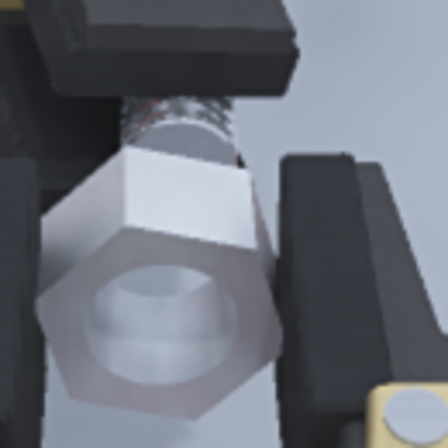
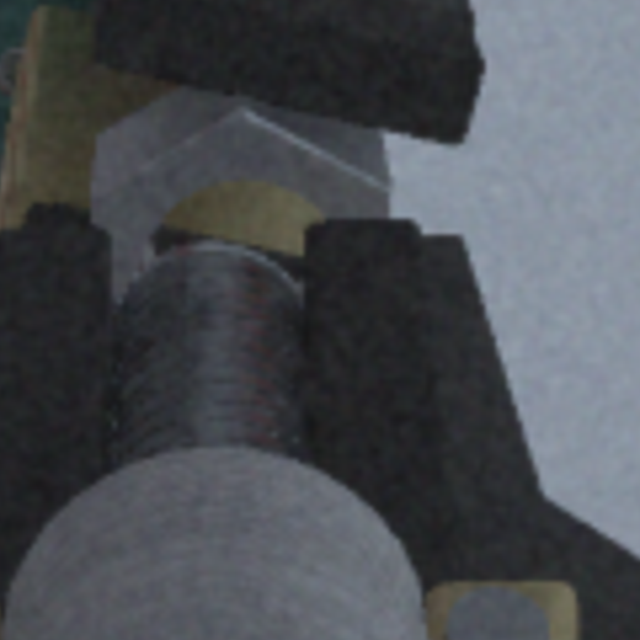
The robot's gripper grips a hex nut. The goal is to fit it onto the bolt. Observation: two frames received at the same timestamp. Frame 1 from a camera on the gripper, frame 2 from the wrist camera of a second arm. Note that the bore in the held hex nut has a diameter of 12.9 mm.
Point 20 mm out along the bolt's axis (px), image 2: (208, 193)
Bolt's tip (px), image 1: (179, 168)
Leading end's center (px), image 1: (160, 240)
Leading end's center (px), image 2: (243, 277)
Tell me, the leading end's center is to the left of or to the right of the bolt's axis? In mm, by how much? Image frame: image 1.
Left, 2.1 mm
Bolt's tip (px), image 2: (210, 333)
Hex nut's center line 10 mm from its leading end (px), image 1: (161, 324)
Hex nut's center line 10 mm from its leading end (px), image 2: (240, 212)
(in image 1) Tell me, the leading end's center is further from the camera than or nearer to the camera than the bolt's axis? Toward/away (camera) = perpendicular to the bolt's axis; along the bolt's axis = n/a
Nearer
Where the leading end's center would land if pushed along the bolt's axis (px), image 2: (247, 378)
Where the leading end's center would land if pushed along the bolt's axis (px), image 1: (158, 145)
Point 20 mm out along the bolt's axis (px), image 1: (185, 320)
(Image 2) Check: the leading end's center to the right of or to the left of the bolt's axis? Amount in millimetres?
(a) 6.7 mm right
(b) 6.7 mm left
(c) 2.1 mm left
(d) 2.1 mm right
d
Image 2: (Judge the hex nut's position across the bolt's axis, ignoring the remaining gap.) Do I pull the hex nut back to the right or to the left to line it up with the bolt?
left
